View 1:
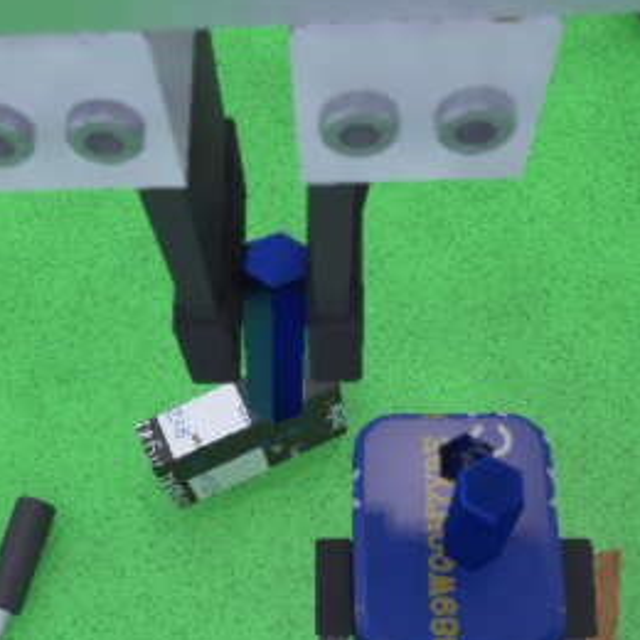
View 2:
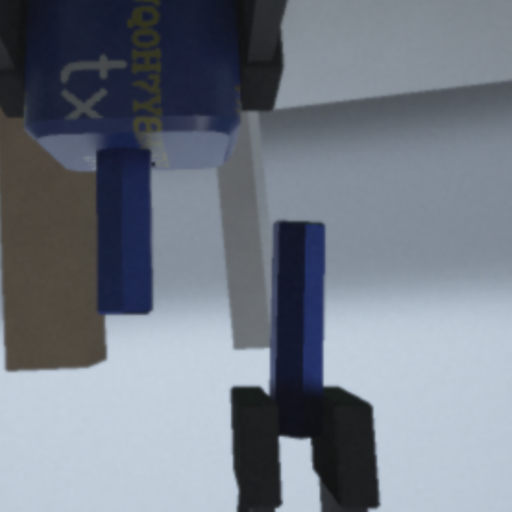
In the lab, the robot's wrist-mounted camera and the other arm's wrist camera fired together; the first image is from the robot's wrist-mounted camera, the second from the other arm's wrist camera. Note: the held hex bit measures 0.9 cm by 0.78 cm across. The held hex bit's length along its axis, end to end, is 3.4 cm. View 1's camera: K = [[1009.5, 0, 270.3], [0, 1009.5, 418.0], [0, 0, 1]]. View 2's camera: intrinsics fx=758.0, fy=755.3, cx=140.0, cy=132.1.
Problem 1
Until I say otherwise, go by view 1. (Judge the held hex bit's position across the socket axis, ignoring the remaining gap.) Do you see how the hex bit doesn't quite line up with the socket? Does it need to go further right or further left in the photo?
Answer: It needs to go further right.

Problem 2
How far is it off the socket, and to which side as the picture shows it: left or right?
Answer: 28 mm to the left

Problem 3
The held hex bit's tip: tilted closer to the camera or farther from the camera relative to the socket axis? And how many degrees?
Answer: Closer, 4°

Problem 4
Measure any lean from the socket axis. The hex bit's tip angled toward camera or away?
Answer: toward

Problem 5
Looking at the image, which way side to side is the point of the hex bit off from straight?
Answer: Left

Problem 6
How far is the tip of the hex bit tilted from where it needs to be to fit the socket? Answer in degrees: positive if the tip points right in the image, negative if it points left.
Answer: -3°

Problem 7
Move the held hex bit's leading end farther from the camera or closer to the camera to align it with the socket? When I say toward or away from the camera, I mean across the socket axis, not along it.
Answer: Closer

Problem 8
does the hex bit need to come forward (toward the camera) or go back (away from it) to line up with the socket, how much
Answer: forward, 4 mm

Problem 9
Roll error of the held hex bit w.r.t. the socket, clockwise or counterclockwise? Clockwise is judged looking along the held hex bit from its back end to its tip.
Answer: Clockwise

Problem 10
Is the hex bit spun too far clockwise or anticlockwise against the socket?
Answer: clockwise
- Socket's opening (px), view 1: (466, 461)
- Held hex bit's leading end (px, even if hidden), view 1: (276, 399)
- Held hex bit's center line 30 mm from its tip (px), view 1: (276, 280)
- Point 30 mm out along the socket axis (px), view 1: (493, 375)
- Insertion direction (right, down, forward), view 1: [0.07, 0.39, 0.92]
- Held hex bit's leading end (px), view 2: (298, 221)
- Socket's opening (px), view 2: (130, 164)
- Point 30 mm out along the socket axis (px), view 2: (132, 353)
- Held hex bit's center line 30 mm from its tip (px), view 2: (295, 405)
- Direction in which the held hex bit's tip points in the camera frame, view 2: [0.05, -0.99, 0.13]
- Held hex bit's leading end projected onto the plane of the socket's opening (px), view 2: (295, 166)
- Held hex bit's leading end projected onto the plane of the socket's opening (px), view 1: (280, 424)
